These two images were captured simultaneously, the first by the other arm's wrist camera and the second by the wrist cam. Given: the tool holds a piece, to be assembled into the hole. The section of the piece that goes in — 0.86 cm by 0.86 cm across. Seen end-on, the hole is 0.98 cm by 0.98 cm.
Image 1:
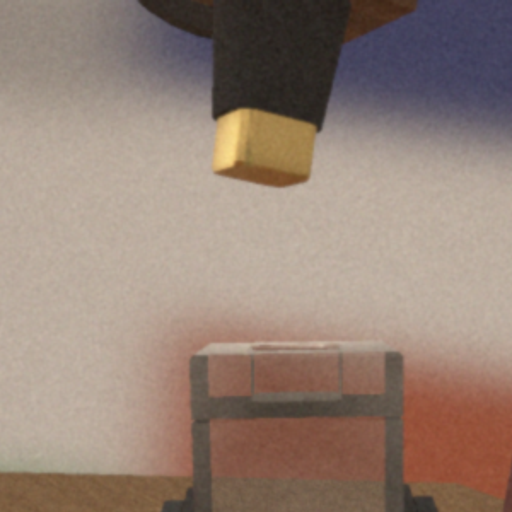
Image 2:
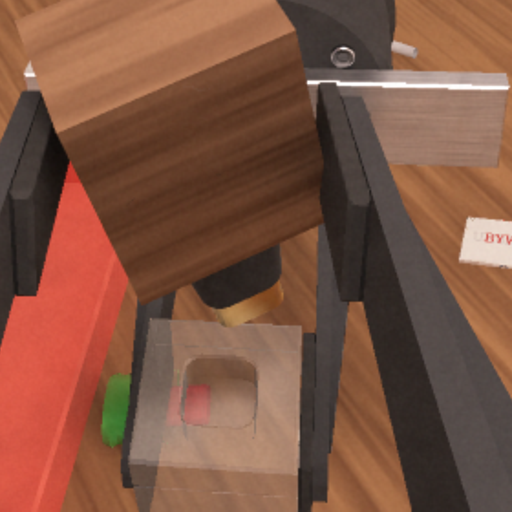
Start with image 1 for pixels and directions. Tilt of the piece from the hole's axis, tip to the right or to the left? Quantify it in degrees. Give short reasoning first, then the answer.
Tip at [259, 177]
10 mm back along its center line: [272, 79]
If it were straight, that would be at [257, 76]
The difference has a component of 14.5 px to the right
At about 9.79 px/mm, that's 14.5 / 9.79 = 1.5 mm
Its tail end leans asin(1.5 / 10) = 9° that way, so its tip points to the left
=> 9° left
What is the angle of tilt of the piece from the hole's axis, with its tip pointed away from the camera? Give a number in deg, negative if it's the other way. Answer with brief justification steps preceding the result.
If it were straight, the piece would be seen about 96° from end-on
It's seen about 100° from end-on
Its tail end leans 100 - 96 = 4° further from the camera, so its tip points nearer to the camera
=> -4
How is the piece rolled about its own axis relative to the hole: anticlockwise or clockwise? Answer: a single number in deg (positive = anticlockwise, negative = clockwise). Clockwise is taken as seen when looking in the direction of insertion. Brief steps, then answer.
Across its tip, its midline runs from [223, 168] to [295, 184]
Matched to the hole, that would run from [220, 171] to [299, 182]
So it's rolled about 26° anticlockwise
=> 26
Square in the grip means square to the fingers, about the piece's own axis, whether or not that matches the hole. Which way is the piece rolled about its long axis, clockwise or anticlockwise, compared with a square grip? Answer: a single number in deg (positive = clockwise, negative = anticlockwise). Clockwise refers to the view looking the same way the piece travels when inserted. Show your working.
Across its tip, its midline runs from [223, 168] to [295, 184]
Square in the fingers, that would run from [220, 171] to [299, 182]
So it's rolled about 21° anticlockwise
=> -21
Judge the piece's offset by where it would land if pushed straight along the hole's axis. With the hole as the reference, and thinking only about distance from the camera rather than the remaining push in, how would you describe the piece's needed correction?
Further from the camera
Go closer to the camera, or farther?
Farther.
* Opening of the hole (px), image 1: [296, 347]
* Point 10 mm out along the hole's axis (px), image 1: [294, 254]
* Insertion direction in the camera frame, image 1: [0.02, 0.99, 0.14]
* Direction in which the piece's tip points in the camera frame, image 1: [-0.13, 0.99, 0.06]
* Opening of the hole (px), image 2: [218, 390]
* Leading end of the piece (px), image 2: [242, 290]
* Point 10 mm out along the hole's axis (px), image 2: [215, 349]
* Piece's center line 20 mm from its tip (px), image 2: [209, 196]
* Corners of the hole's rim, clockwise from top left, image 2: [186, 355], [258, 359], [253, 427], [177, 422]
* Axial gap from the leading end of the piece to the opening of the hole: 17.8 mm
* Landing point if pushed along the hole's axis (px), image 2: [246, 367]
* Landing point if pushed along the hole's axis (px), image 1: [263, 349]
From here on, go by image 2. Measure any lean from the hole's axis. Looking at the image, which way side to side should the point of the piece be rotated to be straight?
Left
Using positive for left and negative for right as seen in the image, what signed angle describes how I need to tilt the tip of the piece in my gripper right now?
9°
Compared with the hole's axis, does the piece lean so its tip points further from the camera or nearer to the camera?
Further
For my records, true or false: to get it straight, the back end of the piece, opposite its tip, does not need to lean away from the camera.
False
